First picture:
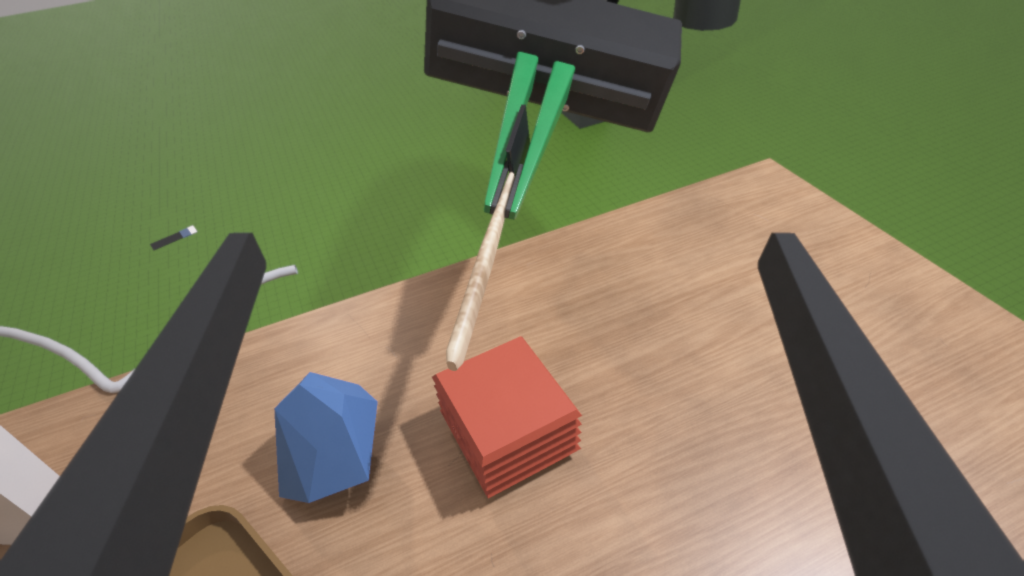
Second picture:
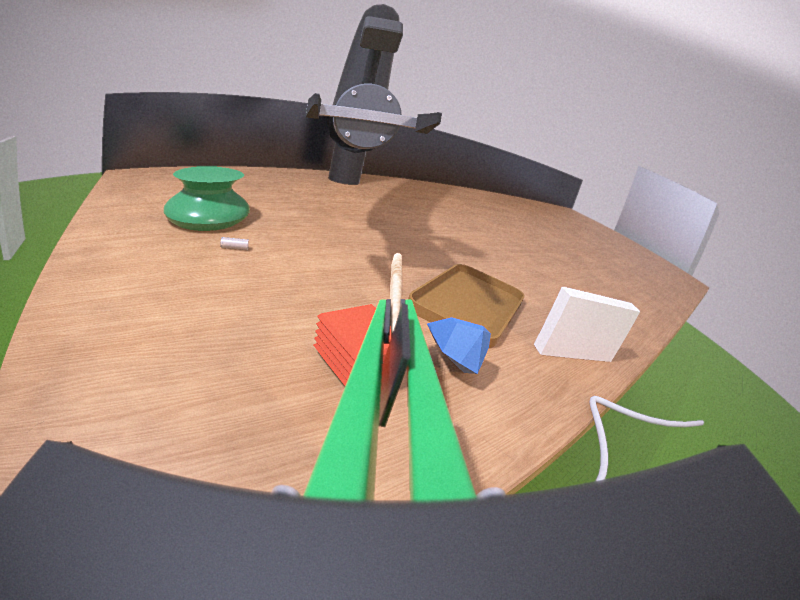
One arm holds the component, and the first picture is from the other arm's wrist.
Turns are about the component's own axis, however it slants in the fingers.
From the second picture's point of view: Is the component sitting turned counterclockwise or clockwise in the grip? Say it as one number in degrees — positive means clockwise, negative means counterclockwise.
16
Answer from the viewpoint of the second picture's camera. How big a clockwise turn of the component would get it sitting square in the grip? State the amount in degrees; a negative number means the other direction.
-16
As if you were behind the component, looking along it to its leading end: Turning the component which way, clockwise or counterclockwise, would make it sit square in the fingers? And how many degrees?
counterclockwise, 16 degrees
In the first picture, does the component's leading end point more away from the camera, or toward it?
toward
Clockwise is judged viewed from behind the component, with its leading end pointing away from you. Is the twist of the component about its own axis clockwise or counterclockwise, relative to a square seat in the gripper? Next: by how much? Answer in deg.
clockwise, 16 degrees
